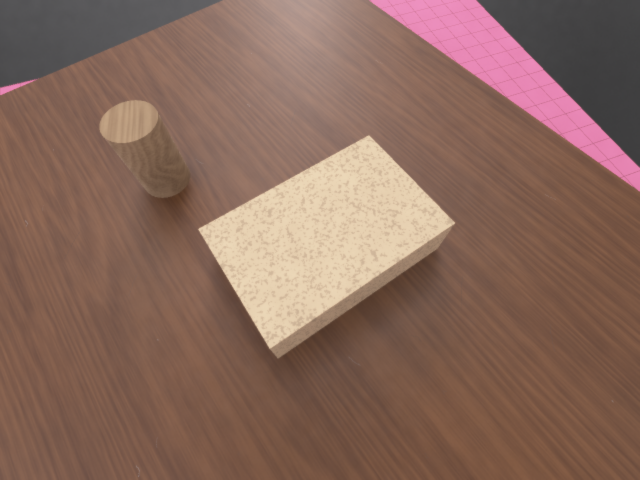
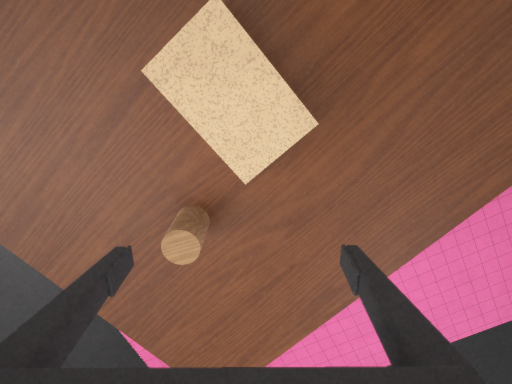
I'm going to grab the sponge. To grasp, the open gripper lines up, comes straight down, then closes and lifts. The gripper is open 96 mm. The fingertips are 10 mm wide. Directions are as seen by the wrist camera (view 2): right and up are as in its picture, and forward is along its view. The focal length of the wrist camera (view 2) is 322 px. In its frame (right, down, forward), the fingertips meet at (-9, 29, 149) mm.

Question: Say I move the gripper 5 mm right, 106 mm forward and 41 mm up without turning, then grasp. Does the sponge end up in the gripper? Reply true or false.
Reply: false

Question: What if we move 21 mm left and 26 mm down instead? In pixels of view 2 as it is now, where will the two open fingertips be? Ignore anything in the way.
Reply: (87, 310) and (294, 309)
